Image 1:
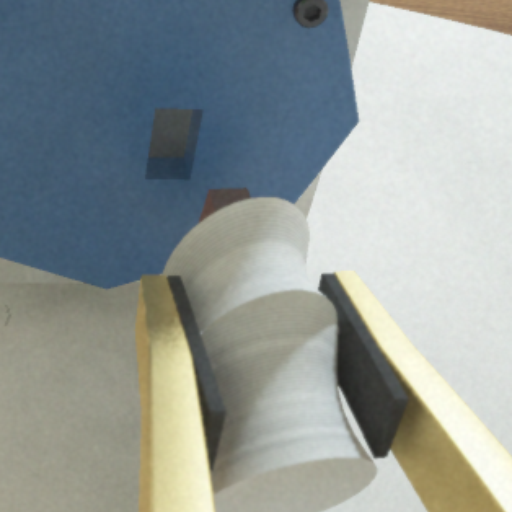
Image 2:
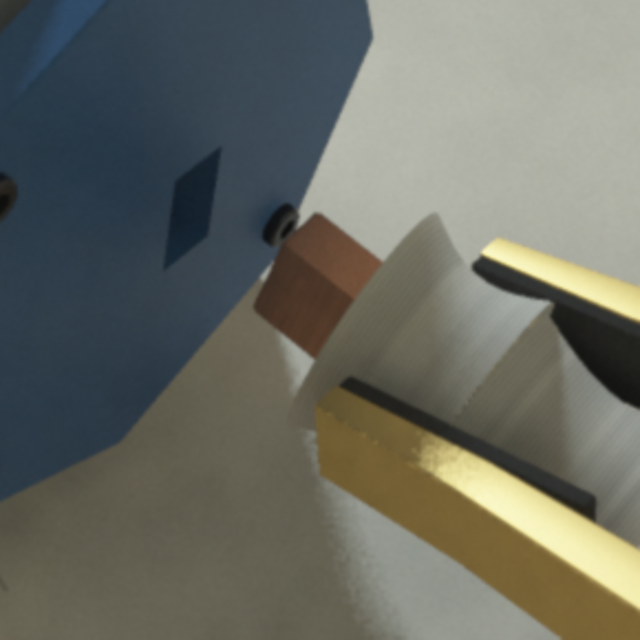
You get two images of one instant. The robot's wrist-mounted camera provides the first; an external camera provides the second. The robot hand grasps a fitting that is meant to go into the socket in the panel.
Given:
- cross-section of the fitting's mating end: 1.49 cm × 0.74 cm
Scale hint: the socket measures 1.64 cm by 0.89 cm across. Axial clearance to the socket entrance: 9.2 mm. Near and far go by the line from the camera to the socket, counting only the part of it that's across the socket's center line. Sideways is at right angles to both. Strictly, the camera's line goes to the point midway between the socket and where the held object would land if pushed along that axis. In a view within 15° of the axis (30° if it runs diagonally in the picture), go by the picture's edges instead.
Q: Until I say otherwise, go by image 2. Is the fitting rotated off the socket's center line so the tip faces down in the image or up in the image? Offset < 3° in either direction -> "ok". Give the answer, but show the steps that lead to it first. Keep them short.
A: Tip at (283, 259)
50 mm back along its center line: (604, 515)
If it were straight, that would be at (616, 487)
The difference has a component of 30.3 px down in the image
At about 8.44 px/mm, that's 30.3 / 8.44 = 3.6 mm
Its tail end leans asin(3.6 / 50) = 4° that way, so its tip points up in the image
Answer: up
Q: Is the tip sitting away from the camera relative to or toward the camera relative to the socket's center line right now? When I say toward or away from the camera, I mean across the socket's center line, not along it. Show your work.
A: Image 2: tip at (283, 259), socket at (192, 209)
Image 1: tip at (219, 213), socket at (173, 145)
Let g be the gap along the axis, d the offset away from image 2's camera, and s the offset downward in image 2
s ≈ -1.3 mm
In image 2 it looks 13.1 mm out along the axis: 0.92 g + 0.39 d = 13.1
In image 1 it looks 14.3 mm out along the axis: 0.62 g + 0.74 d + 0.25 s = 14.3
Solving: g = 9.1 mm, d = 12.1 mm
Answer: away
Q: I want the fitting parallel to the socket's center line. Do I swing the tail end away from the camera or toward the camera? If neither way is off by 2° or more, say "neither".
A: toward
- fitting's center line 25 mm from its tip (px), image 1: (248, 329)
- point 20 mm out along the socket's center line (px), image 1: (192, 217)
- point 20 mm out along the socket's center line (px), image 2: (319, 296)
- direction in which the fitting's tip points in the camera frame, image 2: [-0.75, -0.60, 0.27]
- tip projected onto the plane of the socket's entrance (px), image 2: (228, 221)
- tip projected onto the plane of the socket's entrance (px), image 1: (209, 181)
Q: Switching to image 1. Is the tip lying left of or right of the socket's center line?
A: right
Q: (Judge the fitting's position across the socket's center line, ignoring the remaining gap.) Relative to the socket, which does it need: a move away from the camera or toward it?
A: toward
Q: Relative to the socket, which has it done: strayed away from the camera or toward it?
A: away
